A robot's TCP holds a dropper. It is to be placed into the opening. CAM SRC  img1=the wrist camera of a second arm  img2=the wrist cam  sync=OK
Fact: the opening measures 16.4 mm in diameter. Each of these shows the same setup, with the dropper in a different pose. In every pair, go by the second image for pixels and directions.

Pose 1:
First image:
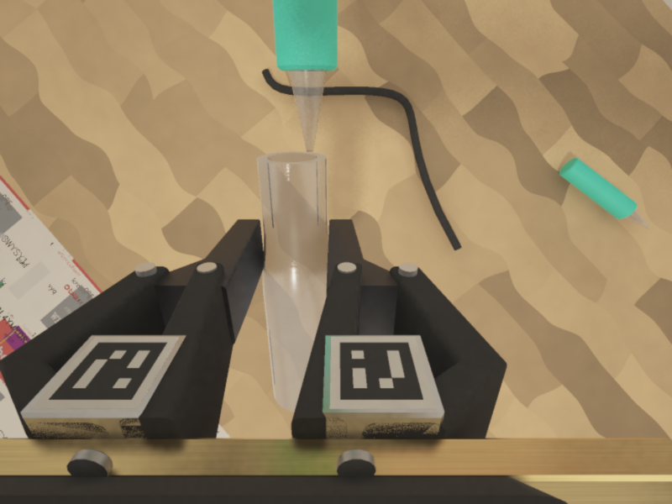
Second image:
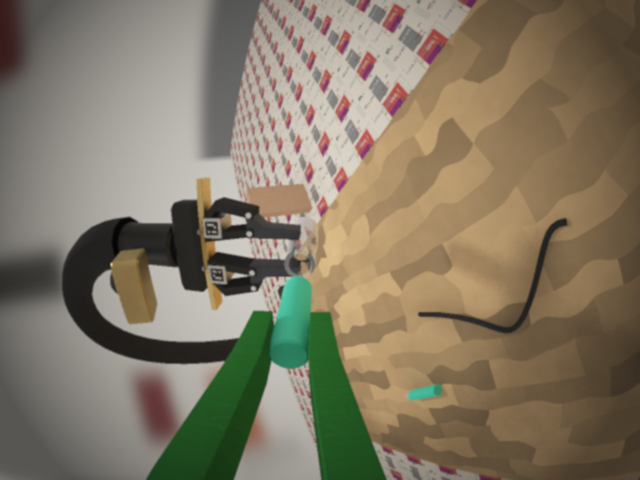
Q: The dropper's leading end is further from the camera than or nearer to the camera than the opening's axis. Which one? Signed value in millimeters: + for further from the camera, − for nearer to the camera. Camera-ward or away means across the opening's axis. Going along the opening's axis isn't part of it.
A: 5.7
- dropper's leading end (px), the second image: (300, 272)
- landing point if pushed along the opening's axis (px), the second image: (300, 271)

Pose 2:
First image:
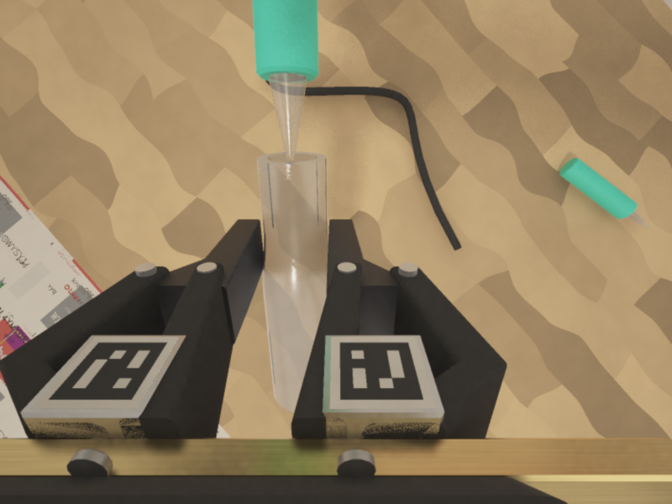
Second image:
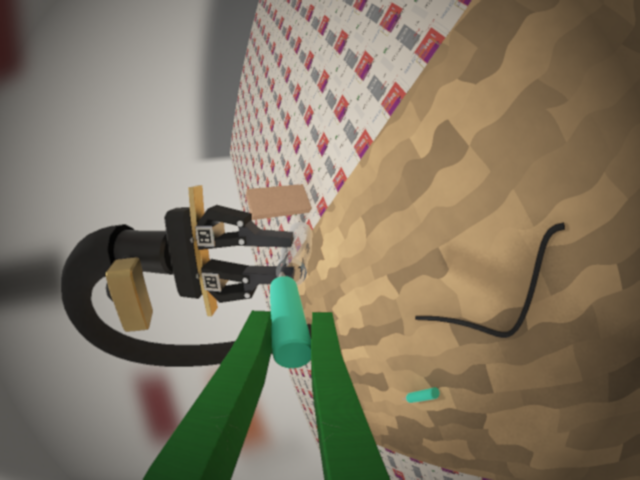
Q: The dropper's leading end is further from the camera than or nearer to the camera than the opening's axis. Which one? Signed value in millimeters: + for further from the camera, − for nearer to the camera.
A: 2.2
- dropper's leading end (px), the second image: (281, 273)
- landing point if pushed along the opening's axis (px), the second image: (281, 272)

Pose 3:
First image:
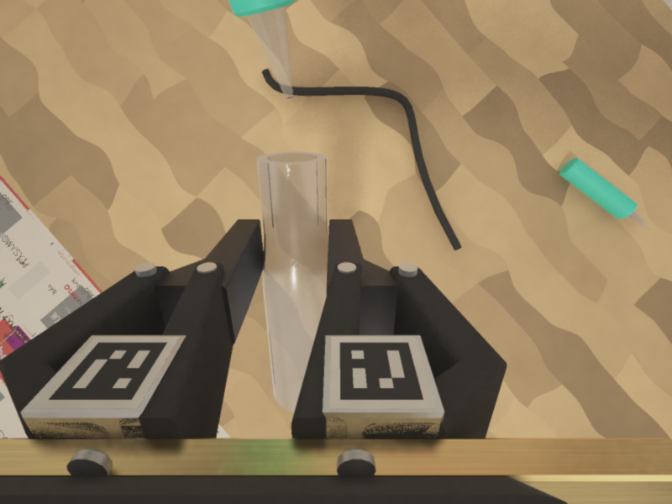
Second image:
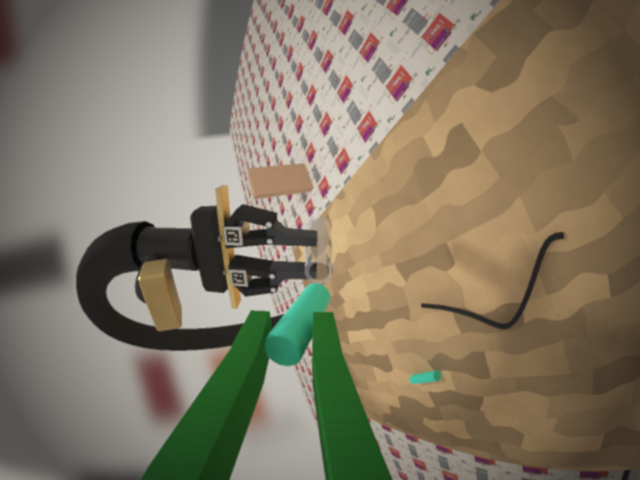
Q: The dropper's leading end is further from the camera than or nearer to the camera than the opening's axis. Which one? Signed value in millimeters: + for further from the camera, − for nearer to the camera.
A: -0.1
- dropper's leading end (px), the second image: (324, 283)
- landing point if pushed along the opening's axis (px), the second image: (324, 271)
